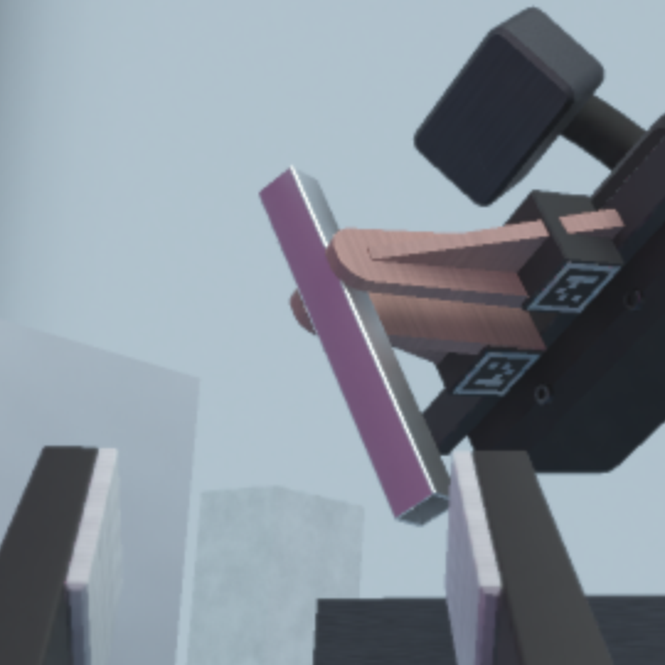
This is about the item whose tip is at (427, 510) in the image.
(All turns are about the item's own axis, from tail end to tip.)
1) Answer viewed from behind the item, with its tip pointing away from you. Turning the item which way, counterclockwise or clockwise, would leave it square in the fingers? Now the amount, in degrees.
clockwise, 22°
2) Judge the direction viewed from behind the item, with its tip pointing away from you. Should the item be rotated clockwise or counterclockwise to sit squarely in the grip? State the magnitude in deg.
clockwise, 22°
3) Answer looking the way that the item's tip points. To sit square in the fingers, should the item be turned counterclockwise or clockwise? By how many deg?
clockwise, 22°
